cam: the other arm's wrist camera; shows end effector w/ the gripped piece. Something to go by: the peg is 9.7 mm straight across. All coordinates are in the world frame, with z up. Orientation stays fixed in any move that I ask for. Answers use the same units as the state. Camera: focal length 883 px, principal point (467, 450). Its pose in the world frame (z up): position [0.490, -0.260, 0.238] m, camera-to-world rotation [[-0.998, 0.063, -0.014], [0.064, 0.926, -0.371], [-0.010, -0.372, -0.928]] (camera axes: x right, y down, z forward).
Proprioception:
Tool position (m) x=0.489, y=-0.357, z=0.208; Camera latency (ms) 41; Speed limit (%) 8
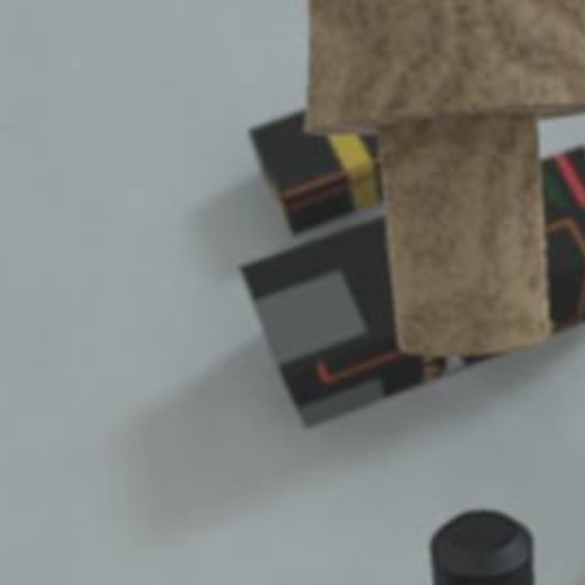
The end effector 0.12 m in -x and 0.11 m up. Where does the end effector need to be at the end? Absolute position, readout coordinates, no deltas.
x=0.369, y=-0.357, z=0.318

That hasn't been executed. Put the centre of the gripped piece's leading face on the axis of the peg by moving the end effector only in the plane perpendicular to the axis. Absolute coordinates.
x=0.490, y=-0.348, z=0.215
